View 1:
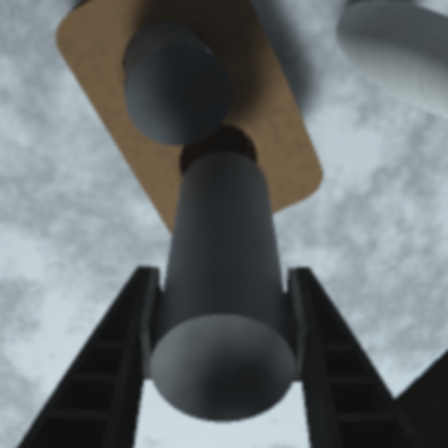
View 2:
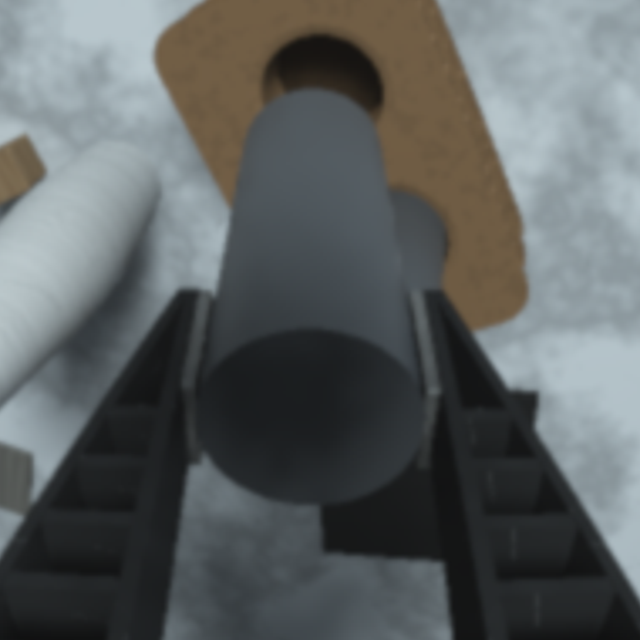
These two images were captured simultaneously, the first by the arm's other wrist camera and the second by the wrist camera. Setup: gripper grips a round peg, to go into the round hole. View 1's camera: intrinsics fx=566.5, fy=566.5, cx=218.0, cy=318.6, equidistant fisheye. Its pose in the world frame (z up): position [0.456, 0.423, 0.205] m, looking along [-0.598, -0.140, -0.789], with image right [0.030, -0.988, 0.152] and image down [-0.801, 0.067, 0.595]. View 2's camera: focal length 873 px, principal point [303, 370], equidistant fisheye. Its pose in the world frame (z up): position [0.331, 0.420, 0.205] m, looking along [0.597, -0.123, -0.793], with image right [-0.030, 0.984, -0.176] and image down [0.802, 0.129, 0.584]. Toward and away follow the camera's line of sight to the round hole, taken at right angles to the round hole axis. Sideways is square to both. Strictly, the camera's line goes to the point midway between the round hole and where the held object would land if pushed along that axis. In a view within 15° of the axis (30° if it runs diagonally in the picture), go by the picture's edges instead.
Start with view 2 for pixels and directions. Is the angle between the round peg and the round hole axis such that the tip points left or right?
Left
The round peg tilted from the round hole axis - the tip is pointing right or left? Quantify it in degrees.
Left, 9°
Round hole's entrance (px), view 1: [219, 162]
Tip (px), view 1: [224, 192]
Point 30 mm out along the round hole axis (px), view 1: [235, 200]
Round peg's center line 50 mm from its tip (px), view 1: [223, 292]
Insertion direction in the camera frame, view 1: [-0.15, -0.60, 0.79]
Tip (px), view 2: [312, 154]
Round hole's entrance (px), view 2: [321, 94]
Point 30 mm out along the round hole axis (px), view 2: [294, 146]
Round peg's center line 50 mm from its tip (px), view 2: [311, 303]
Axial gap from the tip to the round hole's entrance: 28.5 mm
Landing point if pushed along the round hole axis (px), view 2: [335, 104]
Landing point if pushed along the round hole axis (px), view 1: [210, 157]
